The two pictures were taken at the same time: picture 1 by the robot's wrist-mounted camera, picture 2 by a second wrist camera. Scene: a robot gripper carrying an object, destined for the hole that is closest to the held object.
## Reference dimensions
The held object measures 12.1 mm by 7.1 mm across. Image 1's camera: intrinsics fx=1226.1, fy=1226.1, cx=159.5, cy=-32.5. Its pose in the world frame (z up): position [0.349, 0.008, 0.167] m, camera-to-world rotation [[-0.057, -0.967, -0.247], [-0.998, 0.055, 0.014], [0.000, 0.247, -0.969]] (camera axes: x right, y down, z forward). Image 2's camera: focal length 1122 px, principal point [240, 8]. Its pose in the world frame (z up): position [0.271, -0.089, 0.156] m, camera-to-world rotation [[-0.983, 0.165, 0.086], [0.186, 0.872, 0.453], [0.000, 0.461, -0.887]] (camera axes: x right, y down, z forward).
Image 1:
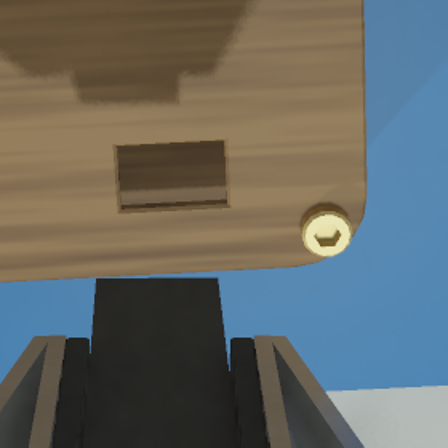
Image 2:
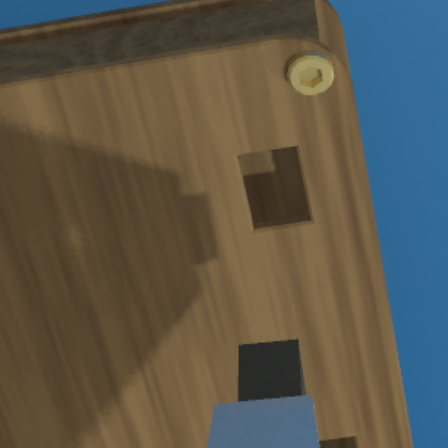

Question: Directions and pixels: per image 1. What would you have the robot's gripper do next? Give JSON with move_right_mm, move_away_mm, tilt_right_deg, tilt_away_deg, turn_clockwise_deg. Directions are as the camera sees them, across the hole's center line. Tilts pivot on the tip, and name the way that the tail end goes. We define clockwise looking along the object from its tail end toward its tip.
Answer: {"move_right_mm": 1.8, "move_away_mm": 1.2, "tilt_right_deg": -1, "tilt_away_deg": 0, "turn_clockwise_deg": -3}
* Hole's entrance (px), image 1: [172, 176]
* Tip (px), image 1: [157, 310]
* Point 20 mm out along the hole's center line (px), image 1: [173, 249]
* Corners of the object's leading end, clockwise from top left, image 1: [95, 278], [218, 277], [217, 342], [96, 342]
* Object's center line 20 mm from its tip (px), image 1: [159, 433]
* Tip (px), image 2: [274, 379]
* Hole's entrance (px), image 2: [274, 190]
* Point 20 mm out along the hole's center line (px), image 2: [278, 281]
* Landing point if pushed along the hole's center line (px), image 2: [267, 201]
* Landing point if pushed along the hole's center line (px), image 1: [157, 167]

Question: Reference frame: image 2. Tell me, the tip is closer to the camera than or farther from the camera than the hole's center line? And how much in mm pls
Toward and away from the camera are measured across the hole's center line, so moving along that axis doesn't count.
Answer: Farther, 2.0 mm

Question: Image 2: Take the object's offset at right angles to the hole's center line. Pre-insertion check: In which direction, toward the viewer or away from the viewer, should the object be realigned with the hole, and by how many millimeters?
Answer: Toward the viewer, 2.0 mm
